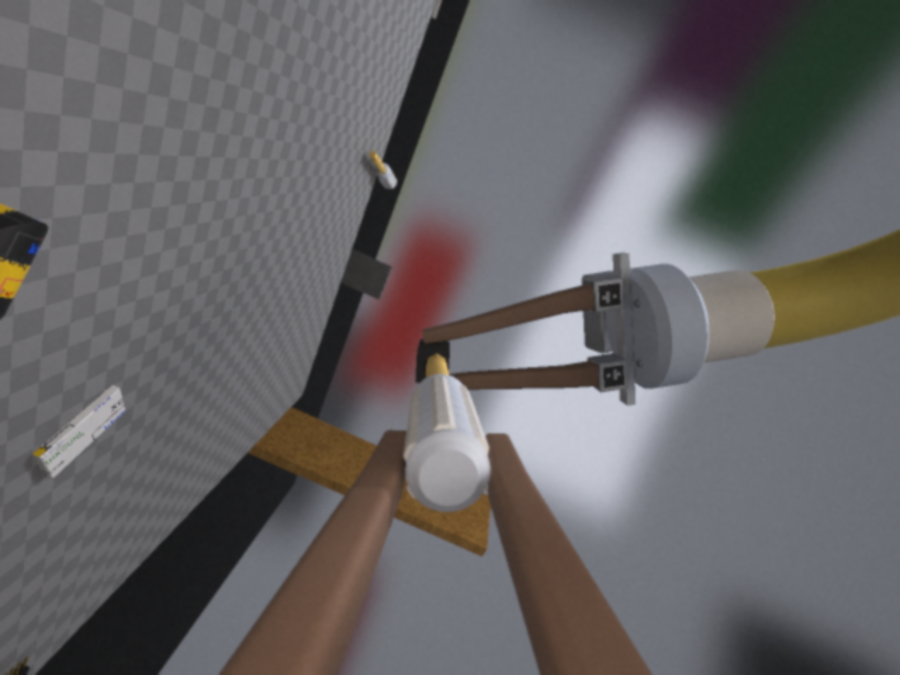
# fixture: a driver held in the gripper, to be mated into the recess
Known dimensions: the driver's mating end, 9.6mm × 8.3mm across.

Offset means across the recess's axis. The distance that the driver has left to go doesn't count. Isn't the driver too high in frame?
Yes
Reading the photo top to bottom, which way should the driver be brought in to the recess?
Toward the bottom
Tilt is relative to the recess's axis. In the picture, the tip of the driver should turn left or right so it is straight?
right
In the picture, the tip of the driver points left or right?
left
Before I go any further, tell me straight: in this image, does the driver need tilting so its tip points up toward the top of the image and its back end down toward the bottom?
Yes
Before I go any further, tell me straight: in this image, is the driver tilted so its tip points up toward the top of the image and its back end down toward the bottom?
No
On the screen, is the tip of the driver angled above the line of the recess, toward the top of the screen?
No
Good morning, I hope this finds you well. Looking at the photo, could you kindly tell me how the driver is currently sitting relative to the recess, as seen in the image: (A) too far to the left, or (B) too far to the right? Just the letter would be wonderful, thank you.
B
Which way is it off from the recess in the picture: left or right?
Right
